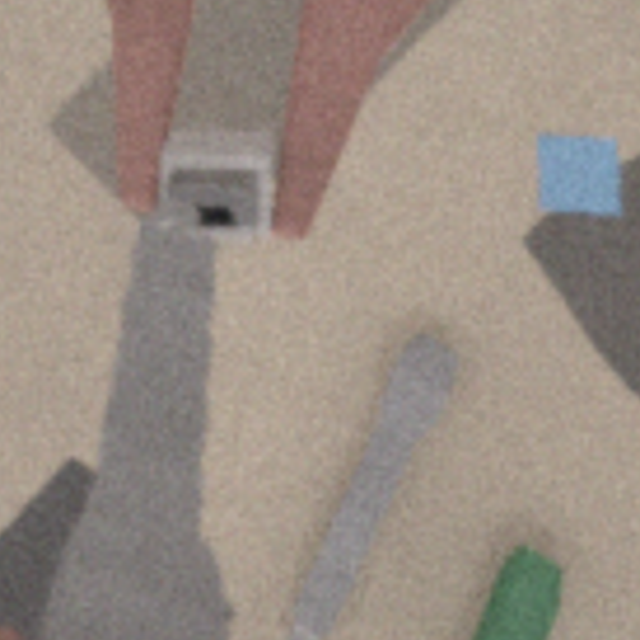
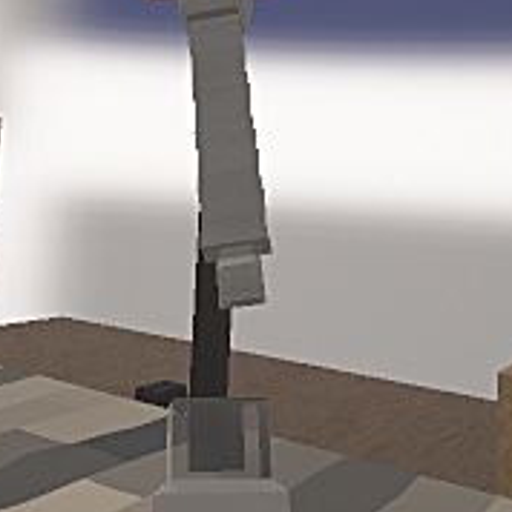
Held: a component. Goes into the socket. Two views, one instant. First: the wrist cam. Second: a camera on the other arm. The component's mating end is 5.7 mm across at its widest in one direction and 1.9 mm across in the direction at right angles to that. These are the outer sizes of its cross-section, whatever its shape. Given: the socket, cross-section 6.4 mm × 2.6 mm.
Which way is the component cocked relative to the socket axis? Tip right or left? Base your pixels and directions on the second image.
right
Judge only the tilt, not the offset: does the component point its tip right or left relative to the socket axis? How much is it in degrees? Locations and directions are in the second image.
right, 3.0 deg
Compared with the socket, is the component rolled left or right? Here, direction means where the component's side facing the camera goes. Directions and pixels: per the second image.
left
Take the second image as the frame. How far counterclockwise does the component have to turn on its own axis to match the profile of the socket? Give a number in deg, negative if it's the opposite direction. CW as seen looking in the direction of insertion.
16.5
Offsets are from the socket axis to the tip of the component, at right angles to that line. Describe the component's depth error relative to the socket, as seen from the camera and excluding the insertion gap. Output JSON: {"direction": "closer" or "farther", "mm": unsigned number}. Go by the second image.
{"direction": "closer", "mm": 3}
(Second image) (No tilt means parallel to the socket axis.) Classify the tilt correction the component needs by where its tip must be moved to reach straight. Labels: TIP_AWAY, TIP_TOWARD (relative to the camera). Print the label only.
TIP_AWAY
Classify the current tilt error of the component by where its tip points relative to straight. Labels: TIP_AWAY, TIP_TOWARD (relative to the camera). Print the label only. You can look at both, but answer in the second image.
TIP_TOWARD
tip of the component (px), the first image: (179, 210)
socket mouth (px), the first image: (210, 217)
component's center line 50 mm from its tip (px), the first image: (136, 569)
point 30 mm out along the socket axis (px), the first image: (190, 311)
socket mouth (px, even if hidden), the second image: (216, 401)
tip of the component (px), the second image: (241, 303)
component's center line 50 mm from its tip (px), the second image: (214, 19)
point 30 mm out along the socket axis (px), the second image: (212, 162)
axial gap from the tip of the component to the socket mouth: 0.010 m
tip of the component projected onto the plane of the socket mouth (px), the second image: (245, 396)
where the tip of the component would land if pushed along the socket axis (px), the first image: (187, 184)
